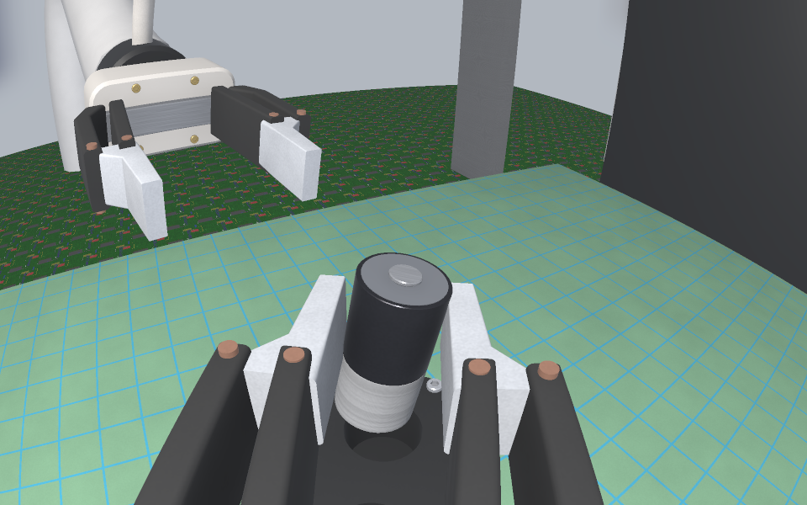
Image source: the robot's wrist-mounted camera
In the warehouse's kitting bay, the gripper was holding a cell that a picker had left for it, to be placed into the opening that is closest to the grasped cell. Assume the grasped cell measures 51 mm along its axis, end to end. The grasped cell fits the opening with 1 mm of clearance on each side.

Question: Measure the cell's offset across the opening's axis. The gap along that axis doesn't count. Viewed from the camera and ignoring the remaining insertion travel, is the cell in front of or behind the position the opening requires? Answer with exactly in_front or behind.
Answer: in_front

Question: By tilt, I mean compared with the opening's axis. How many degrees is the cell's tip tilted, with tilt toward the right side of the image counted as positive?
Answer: -9.4°

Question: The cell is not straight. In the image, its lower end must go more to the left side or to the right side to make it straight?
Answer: right

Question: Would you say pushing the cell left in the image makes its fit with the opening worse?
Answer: Yes
